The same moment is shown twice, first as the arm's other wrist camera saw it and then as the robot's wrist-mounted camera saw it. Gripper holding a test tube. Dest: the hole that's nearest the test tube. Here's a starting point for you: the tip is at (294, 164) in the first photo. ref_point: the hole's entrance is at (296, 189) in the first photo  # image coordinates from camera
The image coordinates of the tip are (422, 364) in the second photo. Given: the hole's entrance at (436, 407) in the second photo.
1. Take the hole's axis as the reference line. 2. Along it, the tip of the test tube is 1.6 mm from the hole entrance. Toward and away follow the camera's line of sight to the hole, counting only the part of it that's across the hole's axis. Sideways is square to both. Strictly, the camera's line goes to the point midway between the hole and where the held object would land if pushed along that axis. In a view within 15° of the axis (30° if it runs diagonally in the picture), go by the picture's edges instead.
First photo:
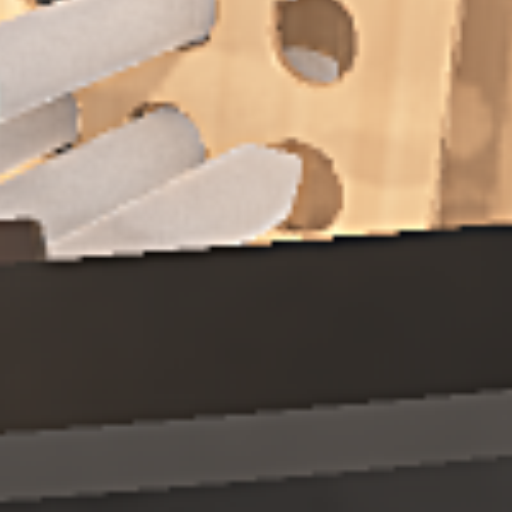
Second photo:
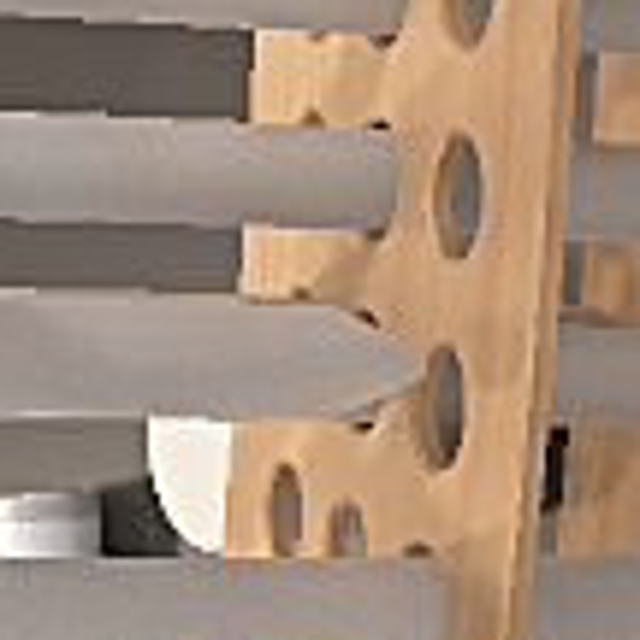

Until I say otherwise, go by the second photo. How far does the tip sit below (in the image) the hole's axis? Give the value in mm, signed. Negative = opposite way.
-3.1
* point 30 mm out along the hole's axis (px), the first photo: (125, 289)
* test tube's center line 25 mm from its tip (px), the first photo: (152, 244)
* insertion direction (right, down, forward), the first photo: [0.64, -0.30, 0.71]
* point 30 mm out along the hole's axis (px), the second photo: (43, 401)
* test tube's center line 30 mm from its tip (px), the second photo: (24, 356)
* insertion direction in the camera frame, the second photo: [0.99, 0.02, 0.13]
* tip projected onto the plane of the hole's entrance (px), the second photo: (442, 364)
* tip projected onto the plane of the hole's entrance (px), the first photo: (302, 159)
